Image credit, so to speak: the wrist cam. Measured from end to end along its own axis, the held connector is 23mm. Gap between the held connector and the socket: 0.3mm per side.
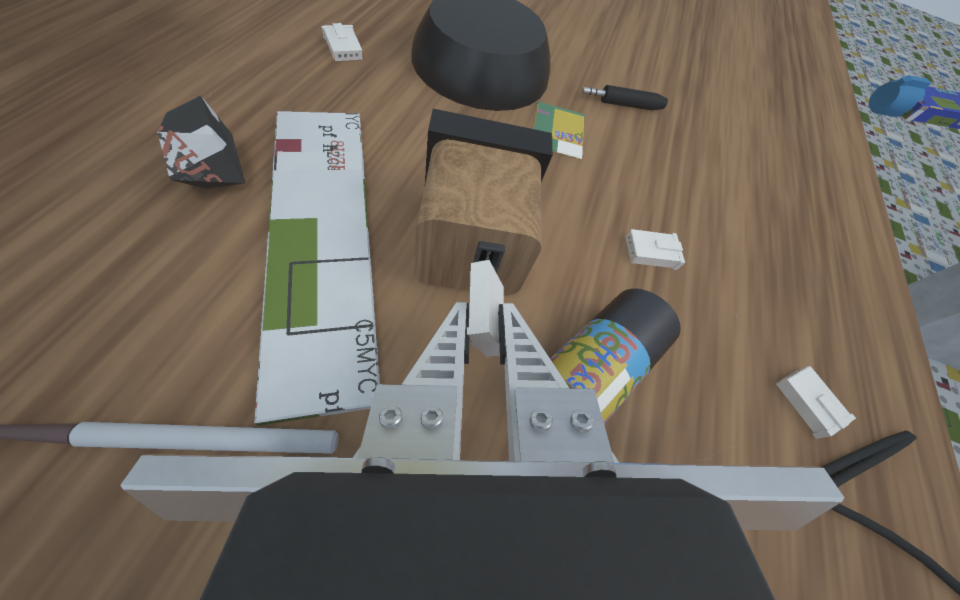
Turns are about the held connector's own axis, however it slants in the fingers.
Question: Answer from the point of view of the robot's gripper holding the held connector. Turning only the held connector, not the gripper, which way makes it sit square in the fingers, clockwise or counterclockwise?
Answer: Clockwise
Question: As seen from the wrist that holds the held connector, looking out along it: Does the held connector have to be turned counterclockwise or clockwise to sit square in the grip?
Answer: Clockwise
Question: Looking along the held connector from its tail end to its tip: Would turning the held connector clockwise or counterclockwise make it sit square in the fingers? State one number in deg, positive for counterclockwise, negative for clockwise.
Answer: -20
